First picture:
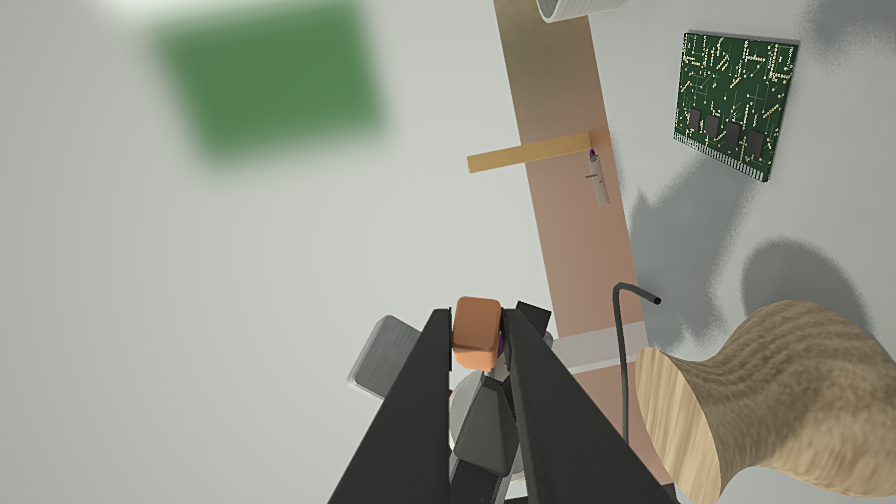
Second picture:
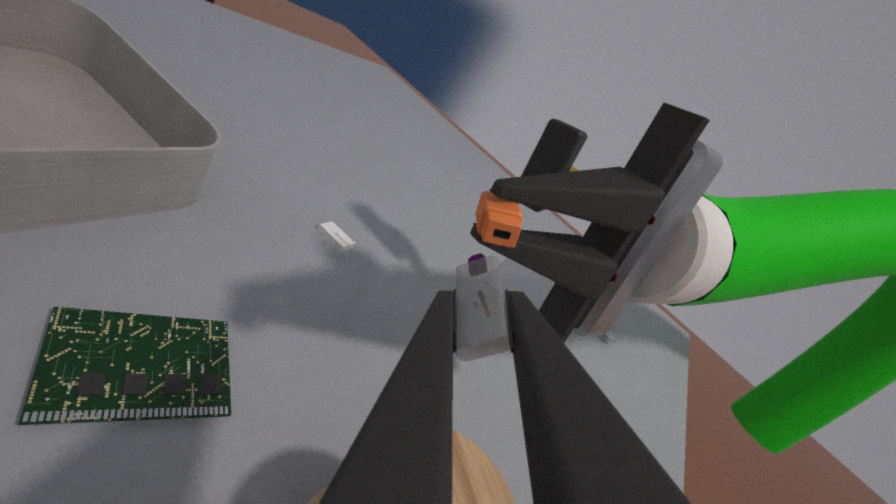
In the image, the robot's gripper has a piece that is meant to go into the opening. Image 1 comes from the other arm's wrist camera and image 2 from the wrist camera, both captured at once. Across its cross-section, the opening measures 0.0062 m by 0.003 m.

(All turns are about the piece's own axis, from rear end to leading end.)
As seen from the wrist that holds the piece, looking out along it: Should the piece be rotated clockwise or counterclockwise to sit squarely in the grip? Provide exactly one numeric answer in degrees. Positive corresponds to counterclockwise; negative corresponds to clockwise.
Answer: -20
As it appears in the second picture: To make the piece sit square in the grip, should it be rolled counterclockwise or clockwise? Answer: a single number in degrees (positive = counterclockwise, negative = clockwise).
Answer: -20
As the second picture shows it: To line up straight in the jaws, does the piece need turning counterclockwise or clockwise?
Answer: clockwise
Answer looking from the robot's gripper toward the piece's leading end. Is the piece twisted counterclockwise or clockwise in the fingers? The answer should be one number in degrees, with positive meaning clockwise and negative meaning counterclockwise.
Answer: -20
